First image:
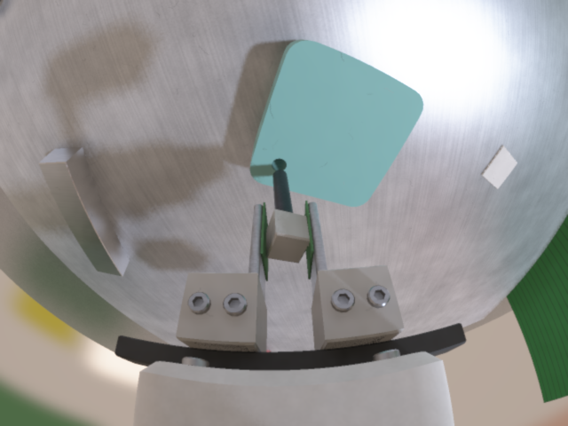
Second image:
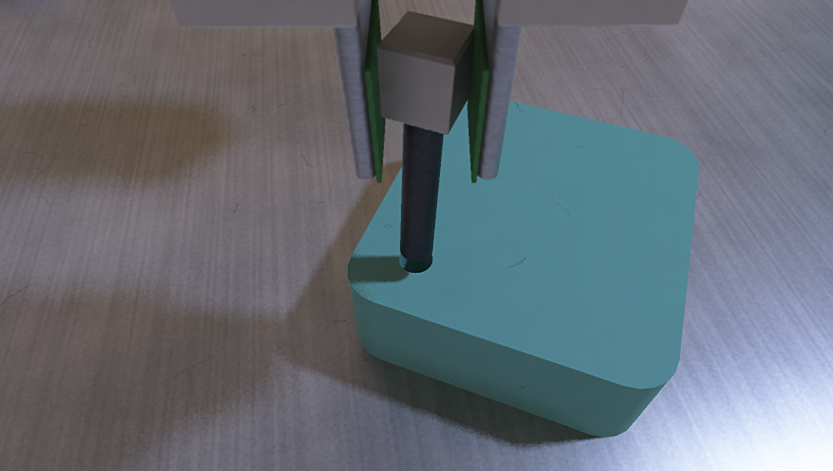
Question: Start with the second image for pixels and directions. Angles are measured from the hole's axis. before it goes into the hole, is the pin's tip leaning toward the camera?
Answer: yes
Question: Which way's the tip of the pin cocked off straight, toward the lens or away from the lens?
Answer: Toward
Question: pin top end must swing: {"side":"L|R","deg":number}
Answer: {"side":"L","deg":2}
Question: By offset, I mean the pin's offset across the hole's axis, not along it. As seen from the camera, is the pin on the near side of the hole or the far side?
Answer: near
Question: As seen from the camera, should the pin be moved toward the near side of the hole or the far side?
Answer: far
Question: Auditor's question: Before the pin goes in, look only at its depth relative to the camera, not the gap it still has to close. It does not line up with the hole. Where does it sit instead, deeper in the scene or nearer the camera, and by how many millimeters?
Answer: Nearer the camera, 1.9 mm
